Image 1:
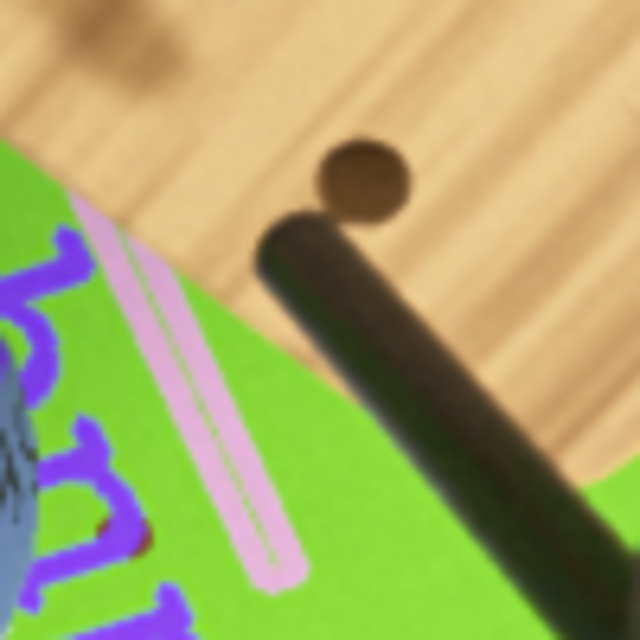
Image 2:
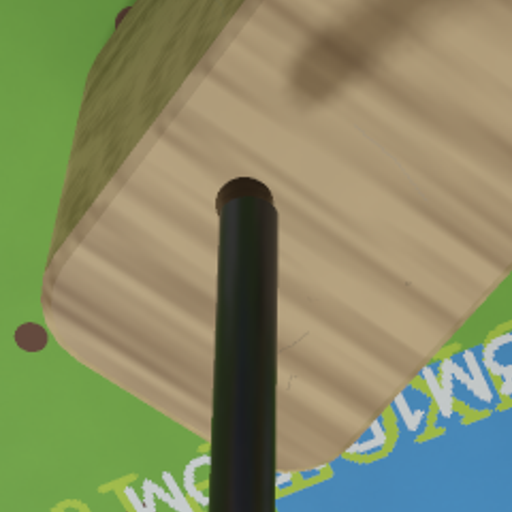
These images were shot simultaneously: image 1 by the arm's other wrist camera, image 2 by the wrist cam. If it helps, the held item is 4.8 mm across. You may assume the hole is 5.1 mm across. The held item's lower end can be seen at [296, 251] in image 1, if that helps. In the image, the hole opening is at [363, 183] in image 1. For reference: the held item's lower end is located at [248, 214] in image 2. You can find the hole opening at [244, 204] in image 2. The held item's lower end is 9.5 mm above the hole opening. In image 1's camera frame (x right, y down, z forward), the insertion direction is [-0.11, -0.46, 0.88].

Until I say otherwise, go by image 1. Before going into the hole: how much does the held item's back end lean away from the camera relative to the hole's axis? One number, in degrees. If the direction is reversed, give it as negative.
3

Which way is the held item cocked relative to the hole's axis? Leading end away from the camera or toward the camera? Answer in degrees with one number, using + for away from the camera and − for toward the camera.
-3

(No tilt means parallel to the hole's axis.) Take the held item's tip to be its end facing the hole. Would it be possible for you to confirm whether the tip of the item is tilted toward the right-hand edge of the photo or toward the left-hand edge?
It is tilted toward the left-hand edge.

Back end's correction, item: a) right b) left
b

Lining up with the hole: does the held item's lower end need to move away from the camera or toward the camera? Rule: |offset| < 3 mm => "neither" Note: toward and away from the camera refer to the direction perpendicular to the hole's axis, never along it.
neither
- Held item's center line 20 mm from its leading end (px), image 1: [472, 453]
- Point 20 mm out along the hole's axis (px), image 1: [370, 362]
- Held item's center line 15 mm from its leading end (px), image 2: [245, 360]
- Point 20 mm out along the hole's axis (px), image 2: [244, 312]
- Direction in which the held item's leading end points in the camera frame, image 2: [0.02, -0.82, 0.57]
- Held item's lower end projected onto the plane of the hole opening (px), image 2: [248, 167]
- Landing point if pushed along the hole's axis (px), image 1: [297, 172]

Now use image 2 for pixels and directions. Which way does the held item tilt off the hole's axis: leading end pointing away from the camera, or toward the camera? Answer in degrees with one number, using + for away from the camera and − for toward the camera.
-22
